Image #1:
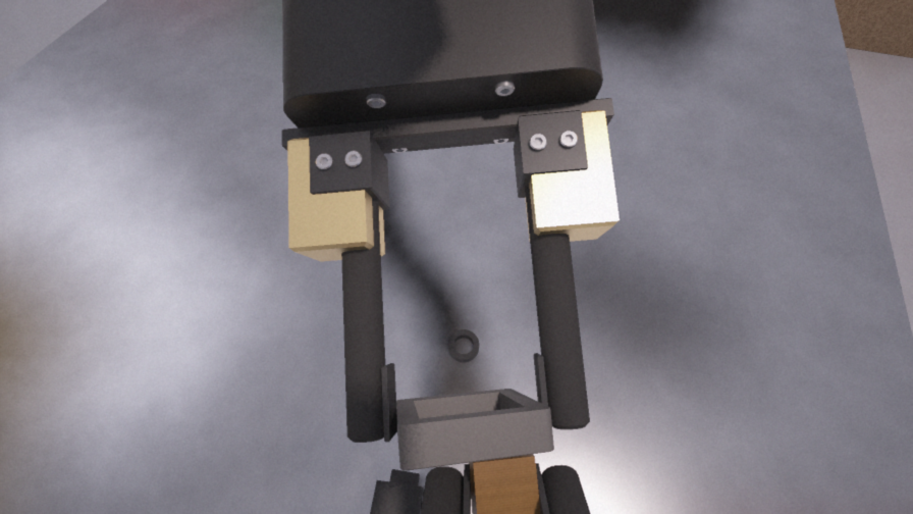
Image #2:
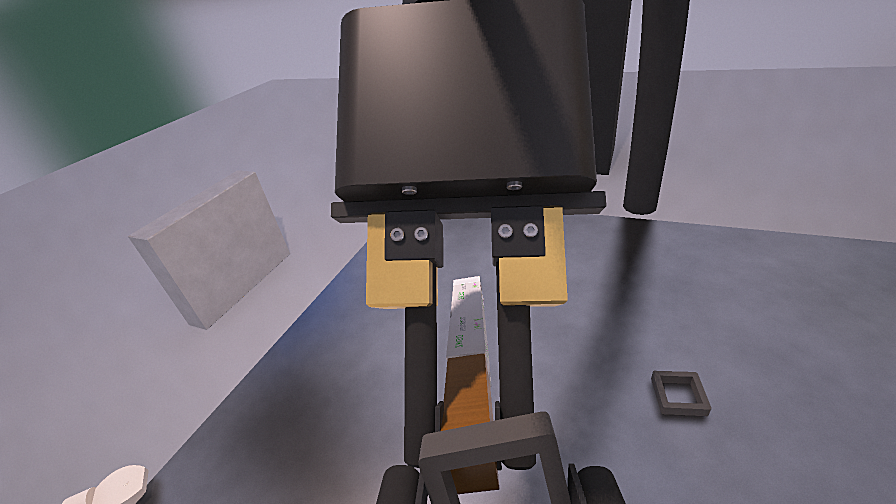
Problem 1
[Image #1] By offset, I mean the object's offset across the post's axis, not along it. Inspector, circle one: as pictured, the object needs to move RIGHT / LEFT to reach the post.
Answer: Right

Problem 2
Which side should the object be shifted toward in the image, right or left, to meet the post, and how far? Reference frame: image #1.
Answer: Right, 8.4 mm

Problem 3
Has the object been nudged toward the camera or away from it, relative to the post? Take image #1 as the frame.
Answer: Toward it

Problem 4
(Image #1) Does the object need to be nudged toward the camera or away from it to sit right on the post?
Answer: Away from it

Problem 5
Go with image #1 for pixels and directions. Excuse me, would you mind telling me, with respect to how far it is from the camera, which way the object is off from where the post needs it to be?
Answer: Too near the camera
